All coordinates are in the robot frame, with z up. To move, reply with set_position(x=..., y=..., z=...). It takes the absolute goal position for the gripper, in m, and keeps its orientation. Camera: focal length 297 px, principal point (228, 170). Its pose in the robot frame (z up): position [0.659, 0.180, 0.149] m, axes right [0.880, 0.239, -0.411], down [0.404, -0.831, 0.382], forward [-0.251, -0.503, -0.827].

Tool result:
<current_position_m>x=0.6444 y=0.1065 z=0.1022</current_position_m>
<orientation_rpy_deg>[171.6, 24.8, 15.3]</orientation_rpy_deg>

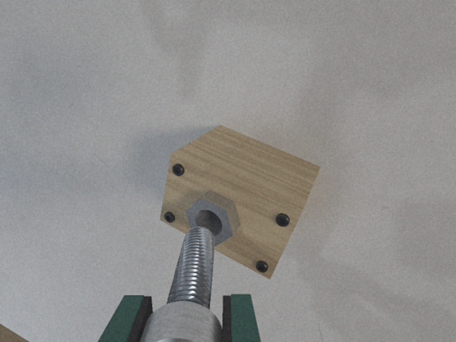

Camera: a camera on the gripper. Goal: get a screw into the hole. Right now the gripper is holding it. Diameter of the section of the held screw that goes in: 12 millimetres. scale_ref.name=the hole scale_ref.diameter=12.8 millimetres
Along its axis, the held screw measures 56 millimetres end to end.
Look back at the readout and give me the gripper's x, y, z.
x=0.6444 y=0.1065 z=0.1022

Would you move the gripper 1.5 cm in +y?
set_position(x=0.6444, y=0.1215, z=0.1022)

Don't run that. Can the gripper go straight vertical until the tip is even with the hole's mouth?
set_position(x=0.6444, y=0.1065, z=0.0903)
